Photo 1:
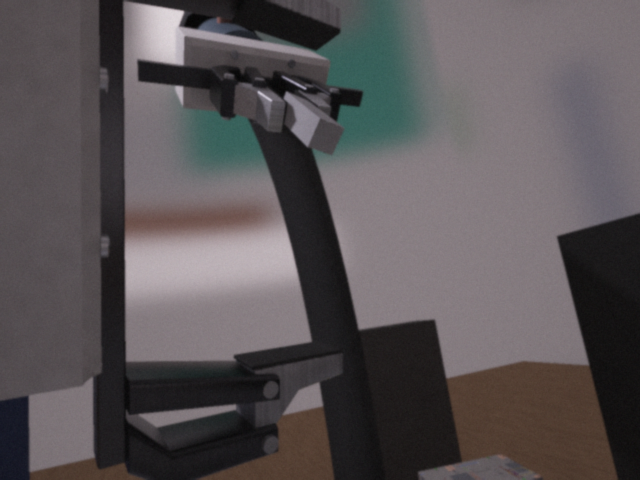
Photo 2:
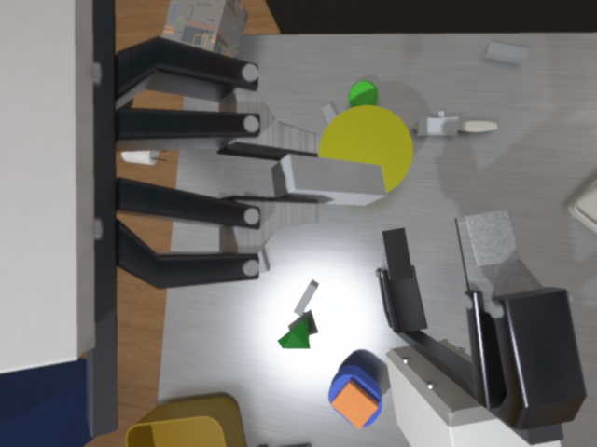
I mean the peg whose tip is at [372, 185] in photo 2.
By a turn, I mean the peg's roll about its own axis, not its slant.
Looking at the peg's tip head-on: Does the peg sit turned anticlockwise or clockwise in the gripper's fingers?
clockwise
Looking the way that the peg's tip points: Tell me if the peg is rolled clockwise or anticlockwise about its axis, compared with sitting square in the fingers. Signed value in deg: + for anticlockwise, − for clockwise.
14
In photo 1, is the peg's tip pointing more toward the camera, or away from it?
toward
